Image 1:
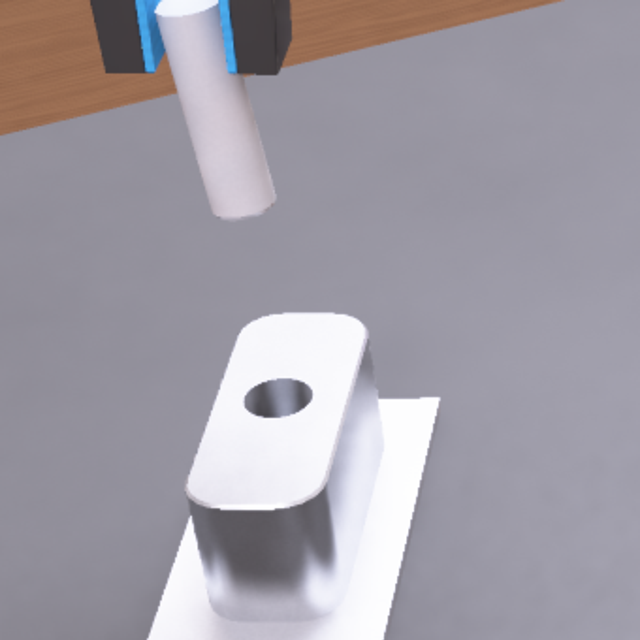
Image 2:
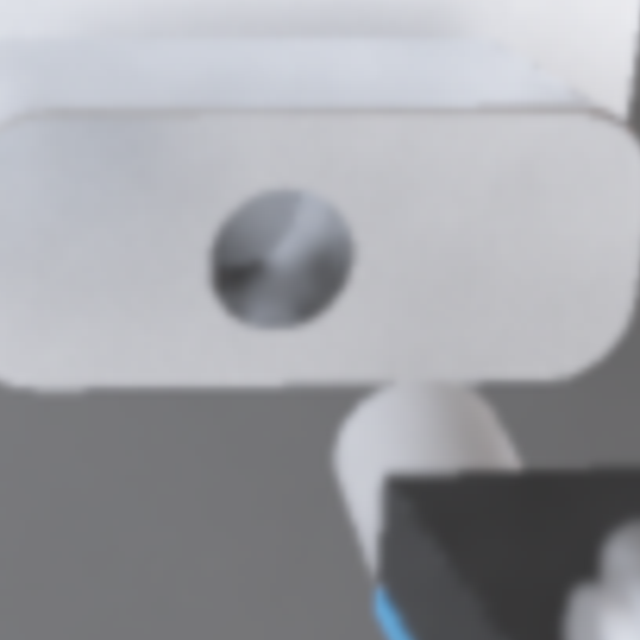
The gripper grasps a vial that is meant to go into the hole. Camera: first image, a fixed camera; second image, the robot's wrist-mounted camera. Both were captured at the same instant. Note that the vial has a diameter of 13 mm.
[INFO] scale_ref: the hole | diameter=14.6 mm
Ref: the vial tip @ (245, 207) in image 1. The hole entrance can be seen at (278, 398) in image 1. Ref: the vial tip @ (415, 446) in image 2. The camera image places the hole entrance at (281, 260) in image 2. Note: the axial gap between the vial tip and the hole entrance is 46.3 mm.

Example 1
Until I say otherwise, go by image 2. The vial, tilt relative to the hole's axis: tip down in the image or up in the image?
Up
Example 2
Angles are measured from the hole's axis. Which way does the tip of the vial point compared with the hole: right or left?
Right
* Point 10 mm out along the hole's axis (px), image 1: (271, 359)
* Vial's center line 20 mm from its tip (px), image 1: (219, 116)
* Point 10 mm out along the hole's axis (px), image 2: (309, 293)
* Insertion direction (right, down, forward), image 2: [-0.08, -0.36, 0.93]
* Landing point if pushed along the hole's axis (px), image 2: (265, 261)
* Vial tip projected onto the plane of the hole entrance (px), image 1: (279, 393)
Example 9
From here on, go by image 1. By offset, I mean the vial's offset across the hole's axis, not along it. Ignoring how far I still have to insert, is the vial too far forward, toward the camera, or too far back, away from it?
It's too far back.
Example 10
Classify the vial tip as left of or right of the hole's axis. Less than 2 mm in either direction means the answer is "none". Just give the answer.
none
